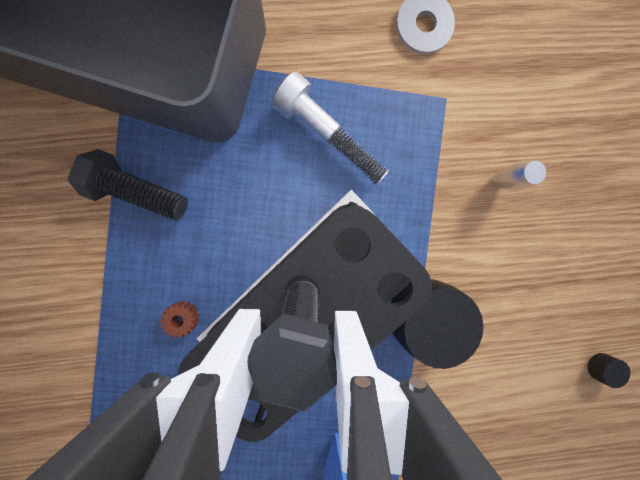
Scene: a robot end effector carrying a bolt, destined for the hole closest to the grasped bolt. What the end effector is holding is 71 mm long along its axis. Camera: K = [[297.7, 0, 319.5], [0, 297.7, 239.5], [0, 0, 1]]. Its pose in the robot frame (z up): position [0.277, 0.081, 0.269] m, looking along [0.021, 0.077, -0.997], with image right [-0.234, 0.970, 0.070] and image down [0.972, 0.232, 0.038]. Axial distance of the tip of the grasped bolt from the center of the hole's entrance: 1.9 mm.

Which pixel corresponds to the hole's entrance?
(302, 292)
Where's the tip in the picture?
(303, 295)
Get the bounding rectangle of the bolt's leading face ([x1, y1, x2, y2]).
[288, 281, 318, 309]
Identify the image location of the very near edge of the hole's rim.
(307, 276)
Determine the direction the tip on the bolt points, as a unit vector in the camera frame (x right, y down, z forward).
[0.00, -0.22, 0.98]
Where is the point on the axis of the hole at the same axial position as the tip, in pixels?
(301, 293)
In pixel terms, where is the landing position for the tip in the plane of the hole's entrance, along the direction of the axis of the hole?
(303, 294)
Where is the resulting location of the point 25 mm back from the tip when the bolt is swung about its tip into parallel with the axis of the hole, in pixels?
(297, 312)
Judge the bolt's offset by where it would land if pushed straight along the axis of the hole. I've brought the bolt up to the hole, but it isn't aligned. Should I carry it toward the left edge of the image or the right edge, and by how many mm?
The left edge, 1.3 mm
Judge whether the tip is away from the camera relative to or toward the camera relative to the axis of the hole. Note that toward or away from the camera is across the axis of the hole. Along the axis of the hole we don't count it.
Away
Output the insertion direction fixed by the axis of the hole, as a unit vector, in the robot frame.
[-0.14, 0.09, -0.99]
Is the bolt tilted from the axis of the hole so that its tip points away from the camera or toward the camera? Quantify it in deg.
2.6° toward
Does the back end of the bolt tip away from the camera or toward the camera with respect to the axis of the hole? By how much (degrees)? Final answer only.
2.6° away
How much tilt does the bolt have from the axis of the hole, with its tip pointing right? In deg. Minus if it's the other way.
-4.0
